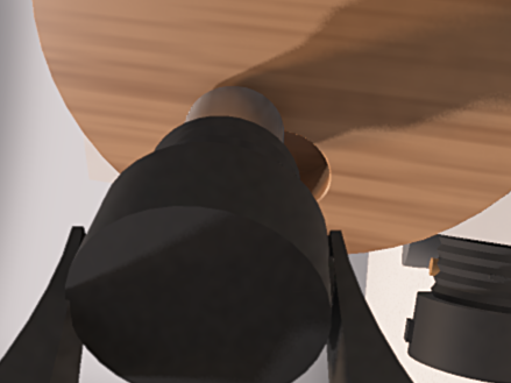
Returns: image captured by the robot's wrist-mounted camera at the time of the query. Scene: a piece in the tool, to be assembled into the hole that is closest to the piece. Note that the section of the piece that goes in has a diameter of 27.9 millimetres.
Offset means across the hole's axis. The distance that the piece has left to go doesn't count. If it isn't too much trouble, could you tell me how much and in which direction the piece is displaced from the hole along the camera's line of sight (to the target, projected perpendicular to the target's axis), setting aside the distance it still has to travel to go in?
11 mm toward the camera
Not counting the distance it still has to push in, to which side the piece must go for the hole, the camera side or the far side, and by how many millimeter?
To the far side, 11 mm.
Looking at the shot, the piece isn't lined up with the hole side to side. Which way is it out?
Left
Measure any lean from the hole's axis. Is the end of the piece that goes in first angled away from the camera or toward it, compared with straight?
away
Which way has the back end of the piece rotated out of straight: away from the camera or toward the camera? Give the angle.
Toward the camera, 9.1°
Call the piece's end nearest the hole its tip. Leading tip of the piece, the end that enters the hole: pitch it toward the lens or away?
Toward the lens
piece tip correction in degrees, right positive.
4.7
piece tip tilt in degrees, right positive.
-4.7
